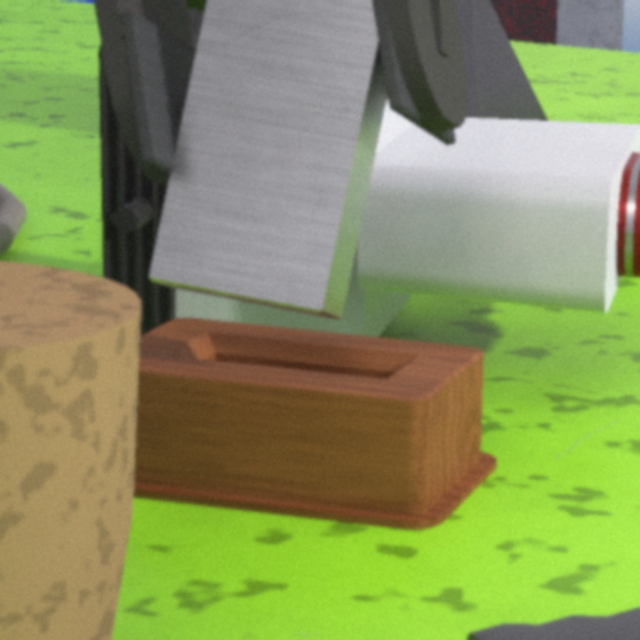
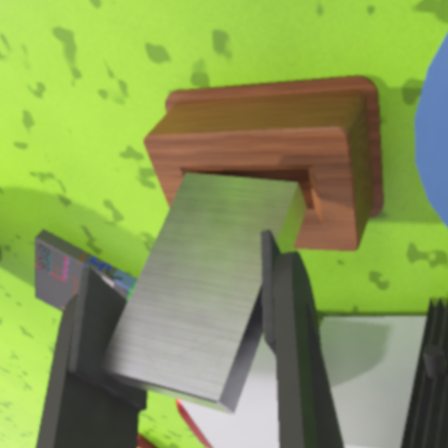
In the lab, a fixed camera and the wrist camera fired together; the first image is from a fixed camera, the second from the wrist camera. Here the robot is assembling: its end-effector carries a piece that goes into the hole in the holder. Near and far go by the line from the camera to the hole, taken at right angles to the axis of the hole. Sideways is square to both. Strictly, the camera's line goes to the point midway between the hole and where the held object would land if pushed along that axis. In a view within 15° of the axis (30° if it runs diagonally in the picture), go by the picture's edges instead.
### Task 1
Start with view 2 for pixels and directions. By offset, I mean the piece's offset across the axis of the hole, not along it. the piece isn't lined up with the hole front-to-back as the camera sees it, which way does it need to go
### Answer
back, away from the camera
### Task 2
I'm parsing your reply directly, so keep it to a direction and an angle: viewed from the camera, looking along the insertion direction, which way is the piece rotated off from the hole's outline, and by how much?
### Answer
clockwise 2.0°
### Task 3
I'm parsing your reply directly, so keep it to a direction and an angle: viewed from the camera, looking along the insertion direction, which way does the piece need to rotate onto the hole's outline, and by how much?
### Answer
counterclockwise 2.0°
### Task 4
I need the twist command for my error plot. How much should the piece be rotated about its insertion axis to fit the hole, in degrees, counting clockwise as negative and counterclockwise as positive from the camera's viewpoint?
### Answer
2.0°
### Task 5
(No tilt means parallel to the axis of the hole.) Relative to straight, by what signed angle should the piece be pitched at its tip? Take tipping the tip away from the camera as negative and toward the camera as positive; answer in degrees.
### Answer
-18.2°
